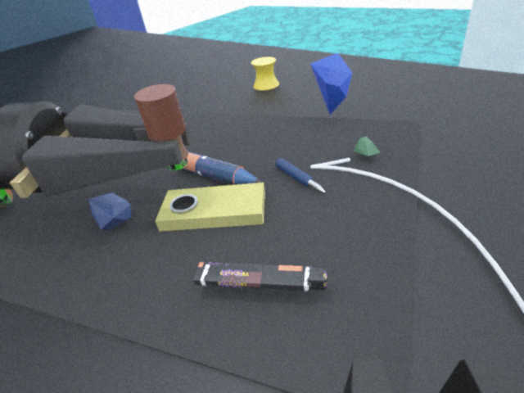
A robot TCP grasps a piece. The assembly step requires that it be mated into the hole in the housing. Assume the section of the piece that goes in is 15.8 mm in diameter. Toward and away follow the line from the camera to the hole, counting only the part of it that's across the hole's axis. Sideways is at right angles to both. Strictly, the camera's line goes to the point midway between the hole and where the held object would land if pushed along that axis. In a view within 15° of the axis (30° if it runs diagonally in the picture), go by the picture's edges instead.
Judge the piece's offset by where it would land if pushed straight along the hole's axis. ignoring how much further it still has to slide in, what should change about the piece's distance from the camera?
make it closer
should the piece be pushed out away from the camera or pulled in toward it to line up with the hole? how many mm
pulled in toward the camera, 4.3 mm
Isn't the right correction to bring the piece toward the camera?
Yes
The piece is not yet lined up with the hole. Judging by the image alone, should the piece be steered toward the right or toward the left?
Toward the left
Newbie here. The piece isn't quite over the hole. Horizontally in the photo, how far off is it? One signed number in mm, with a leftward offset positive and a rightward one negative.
-4.2 mm
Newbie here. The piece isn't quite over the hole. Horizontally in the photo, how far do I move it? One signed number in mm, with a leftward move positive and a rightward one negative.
+4.2 mm
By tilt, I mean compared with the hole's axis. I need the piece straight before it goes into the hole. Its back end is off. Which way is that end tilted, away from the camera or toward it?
Toward the camera.
